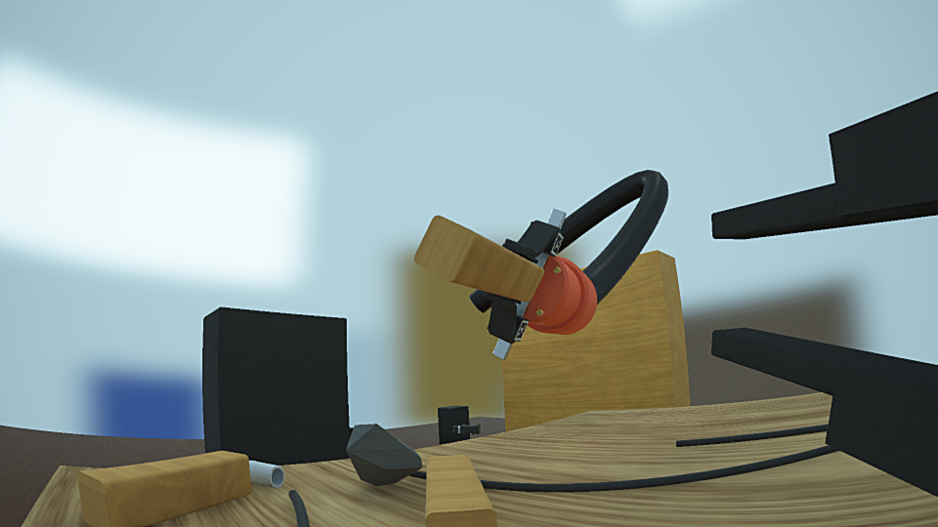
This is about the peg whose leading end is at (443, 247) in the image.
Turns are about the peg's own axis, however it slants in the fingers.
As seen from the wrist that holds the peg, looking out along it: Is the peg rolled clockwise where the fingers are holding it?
no
